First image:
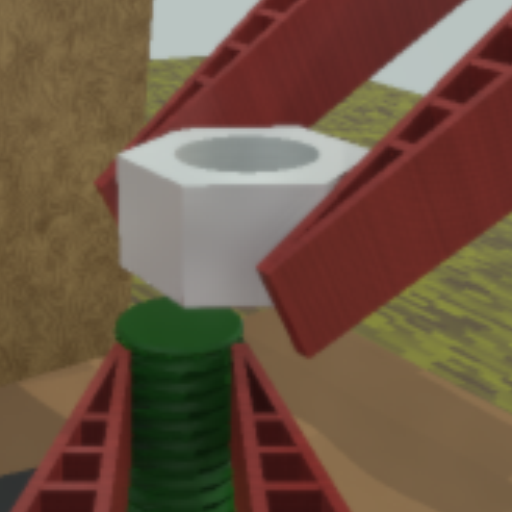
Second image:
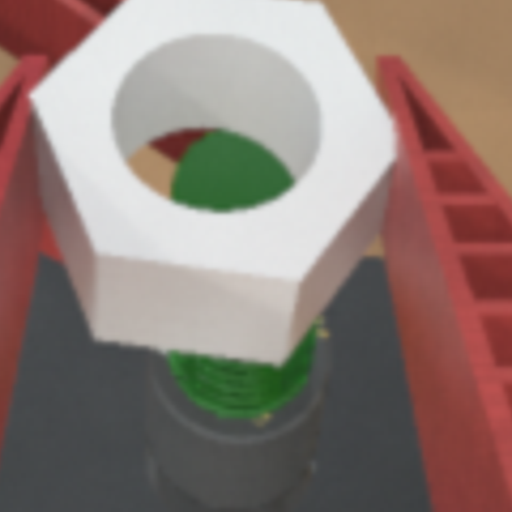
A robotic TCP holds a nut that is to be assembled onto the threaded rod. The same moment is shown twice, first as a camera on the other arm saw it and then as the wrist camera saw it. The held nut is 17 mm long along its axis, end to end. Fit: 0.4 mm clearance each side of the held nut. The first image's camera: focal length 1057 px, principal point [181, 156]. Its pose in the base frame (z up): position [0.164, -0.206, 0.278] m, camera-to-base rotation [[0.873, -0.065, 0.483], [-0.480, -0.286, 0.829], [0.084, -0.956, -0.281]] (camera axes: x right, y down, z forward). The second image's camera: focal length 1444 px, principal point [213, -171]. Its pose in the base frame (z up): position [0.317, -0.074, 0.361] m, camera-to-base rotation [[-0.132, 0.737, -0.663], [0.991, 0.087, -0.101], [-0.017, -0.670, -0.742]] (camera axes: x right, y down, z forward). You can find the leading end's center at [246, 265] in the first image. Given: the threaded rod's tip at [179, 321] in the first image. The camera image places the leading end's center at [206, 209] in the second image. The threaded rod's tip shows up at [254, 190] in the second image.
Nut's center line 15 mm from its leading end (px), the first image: [246, 166]
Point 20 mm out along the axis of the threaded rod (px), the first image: [179, 193]
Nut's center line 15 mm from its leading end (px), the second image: [216, 129]
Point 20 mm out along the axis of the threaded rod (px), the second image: [264, 86]
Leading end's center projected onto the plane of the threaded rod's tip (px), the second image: [204, 252]
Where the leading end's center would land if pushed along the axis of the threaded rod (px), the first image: [245, 320]

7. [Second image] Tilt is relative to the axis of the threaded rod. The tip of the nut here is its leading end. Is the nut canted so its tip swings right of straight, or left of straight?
Left

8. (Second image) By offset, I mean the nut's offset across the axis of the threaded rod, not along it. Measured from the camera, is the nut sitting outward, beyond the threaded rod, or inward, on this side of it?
Inward

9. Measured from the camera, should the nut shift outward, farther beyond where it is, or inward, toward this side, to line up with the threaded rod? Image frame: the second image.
Outward

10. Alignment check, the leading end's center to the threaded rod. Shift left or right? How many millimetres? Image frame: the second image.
Right, 5 mm

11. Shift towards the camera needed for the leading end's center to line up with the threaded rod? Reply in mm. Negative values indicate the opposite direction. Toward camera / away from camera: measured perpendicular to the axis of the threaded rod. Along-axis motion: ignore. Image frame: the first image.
0
